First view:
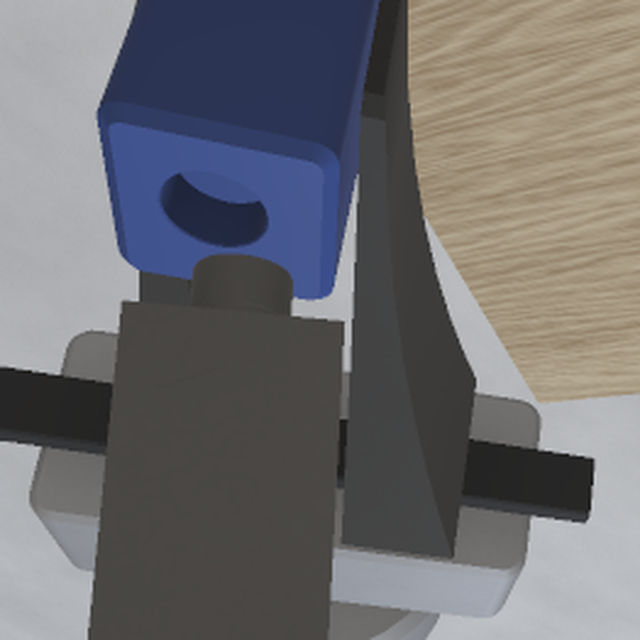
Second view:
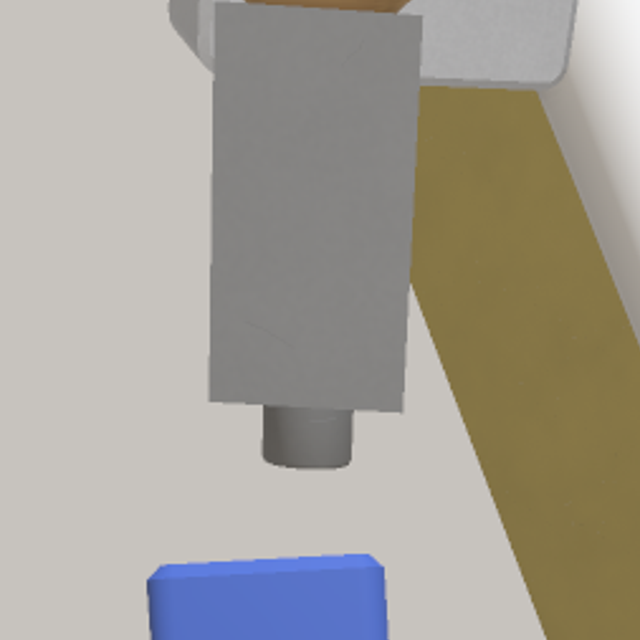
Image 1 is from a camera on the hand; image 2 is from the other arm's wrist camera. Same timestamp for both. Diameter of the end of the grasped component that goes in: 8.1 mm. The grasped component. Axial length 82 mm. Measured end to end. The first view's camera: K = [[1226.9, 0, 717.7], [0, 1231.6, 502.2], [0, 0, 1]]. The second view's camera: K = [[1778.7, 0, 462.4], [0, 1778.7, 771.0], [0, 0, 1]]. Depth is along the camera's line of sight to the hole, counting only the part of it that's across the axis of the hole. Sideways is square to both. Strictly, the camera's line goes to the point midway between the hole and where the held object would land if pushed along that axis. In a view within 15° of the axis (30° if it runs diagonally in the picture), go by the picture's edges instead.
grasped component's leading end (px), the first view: (244, 273)
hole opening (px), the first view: (213, 210)
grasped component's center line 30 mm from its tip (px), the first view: (218, 620)
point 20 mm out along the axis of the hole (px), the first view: (163, 386)
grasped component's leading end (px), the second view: (306, 461)
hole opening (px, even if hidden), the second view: (262, 566)
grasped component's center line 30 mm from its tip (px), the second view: (318, 109)
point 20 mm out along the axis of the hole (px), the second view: (247, 339)
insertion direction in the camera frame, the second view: [0.06, 1.00, 0.07]
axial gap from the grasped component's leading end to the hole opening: 9 mm
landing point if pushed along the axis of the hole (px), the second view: (313, 565)
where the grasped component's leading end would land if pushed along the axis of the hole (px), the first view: (264, 195)
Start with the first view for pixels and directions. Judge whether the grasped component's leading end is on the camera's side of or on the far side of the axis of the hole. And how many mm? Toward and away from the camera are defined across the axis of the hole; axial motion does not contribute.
camera's side, 4 mm
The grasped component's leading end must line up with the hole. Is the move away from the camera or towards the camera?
away
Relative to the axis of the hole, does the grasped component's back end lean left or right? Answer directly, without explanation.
right
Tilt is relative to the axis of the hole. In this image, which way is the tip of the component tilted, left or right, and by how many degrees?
Left, 9 degrees
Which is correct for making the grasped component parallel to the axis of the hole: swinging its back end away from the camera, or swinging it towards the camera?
towards
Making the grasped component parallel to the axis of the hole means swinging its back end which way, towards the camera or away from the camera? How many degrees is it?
towards, 15°
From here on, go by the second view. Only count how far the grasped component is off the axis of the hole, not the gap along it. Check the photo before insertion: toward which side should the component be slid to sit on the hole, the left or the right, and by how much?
The left, 5 mm
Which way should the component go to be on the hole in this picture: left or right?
left
